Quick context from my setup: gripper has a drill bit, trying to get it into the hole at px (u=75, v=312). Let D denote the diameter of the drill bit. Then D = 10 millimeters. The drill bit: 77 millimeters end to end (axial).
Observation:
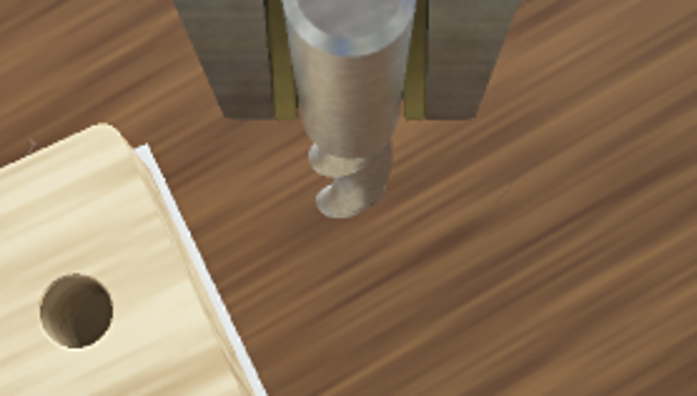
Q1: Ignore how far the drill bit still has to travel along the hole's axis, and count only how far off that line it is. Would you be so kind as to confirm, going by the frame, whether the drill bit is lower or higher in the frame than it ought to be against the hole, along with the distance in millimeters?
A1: Higher, 15 mm

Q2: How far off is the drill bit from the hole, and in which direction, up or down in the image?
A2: 15 mm up

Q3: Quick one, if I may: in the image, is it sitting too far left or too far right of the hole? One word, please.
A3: right

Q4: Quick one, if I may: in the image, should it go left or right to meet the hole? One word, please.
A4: left
